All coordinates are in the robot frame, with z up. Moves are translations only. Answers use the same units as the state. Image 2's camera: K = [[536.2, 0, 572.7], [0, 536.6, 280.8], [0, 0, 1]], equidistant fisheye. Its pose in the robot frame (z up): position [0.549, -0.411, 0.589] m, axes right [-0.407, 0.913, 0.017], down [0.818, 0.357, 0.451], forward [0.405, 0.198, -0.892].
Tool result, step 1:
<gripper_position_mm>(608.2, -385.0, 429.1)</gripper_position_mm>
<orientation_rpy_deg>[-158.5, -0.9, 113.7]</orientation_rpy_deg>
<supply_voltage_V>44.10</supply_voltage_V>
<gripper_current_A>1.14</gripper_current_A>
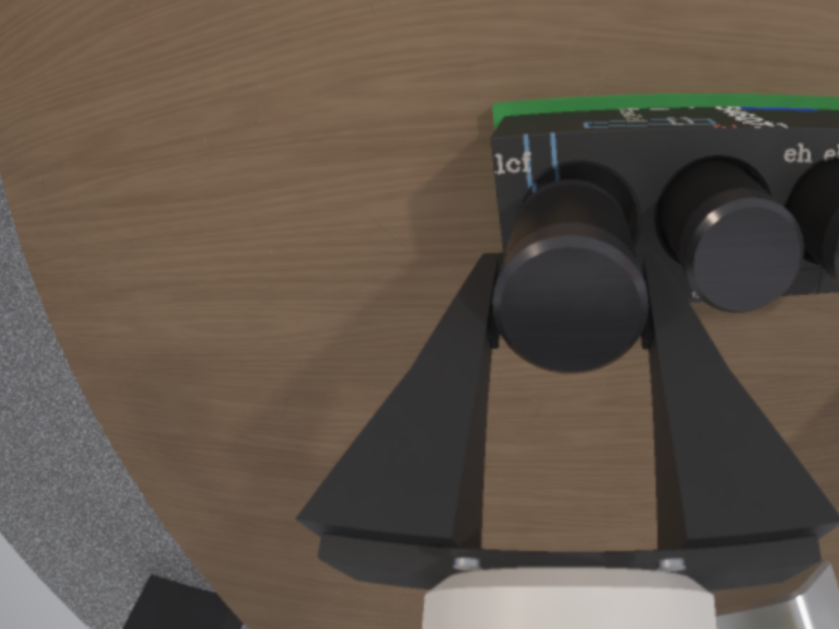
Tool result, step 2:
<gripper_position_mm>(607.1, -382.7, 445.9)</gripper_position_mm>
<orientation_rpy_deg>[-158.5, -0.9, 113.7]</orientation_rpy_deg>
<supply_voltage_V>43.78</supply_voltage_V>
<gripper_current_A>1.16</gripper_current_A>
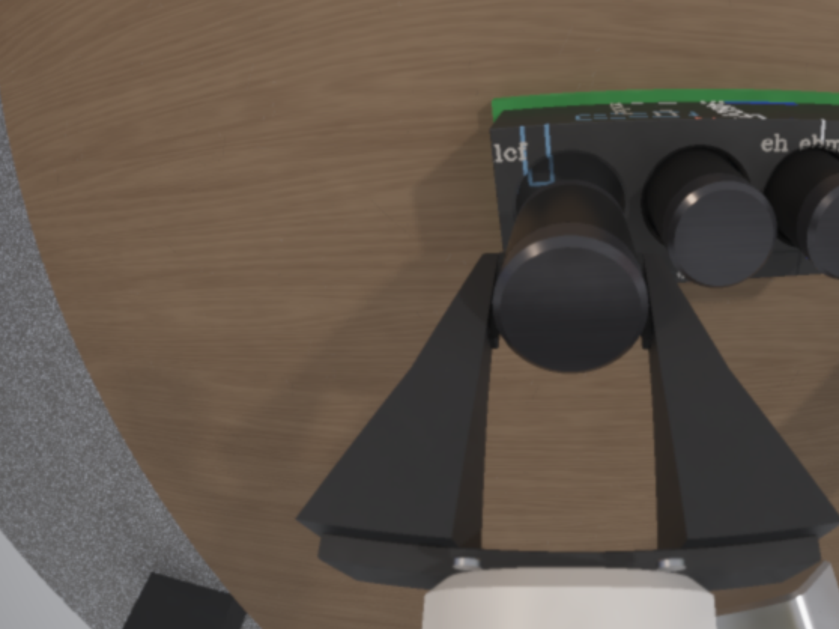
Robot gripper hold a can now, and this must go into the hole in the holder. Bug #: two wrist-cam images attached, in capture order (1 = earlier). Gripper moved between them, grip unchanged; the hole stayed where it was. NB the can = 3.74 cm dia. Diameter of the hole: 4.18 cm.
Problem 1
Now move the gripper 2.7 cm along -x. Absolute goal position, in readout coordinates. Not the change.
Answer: (580.1, -382.7, 445.9)

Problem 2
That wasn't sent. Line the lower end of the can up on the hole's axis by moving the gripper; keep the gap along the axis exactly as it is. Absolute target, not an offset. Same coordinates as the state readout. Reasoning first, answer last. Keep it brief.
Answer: Now at (607.1, -382.7, 445.9)
Move by (-0.1, 0.2, 0.0)
x: 607.1 - 0.1 = 607.0
y: -382.7 + 0.2 = -382.5
z: 445.9 + 0.0 = 445.9
Final answer: (607.0, -382.5, 445.9)
